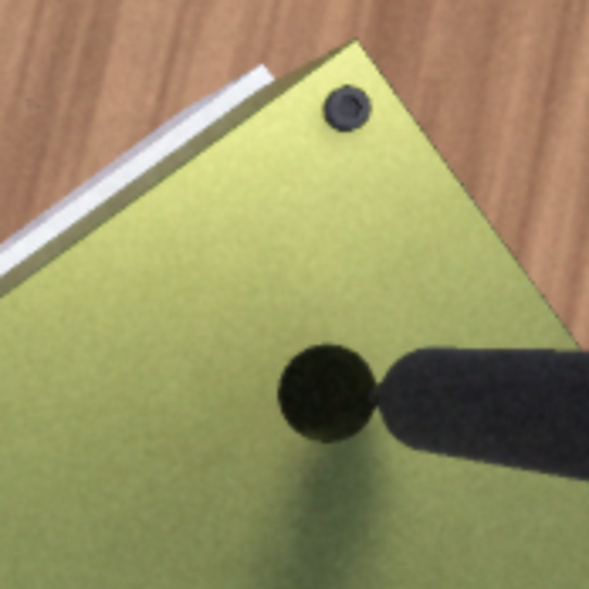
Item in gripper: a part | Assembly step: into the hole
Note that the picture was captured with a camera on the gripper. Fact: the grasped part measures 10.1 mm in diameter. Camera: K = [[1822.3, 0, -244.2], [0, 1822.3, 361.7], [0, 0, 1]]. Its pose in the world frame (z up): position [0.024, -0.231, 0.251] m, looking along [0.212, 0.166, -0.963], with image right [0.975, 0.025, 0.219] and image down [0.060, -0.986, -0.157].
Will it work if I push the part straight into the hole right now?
Not yet. Shift the part 4.3 mm to the near side. Then guide it straight in.
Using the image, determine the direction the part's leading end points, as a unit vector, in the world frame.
[0.23, 0.18, -0.96]
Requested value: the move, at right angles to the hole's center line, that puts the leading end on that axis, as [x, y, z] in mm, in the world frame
[-4.2, -0.1, -1.0]
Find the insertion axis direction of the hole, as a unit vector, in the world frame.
[0.23, 0.18, -0.96]
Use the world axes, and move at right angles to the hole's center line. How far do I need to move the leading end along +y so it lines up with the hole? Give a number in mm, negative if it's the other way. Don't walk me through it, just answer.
-0.1
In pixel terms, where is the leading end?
(372,394)
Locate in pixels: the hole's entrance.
(327,393)
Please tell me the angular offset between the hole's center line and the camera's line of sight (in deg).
17
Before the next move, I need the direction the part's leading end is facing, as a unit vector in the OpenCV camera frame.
[0.02, -0.01, 1.00]
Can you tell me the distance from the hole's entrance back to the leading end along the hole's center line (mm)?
1.4
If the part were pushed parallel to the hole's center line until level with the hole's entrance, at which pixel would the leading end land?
(368,393)
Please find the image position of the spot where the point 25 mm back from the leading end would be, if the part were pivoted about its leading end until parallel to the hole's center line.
(459,402)
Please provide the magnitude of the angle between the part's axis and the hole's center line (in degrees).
0
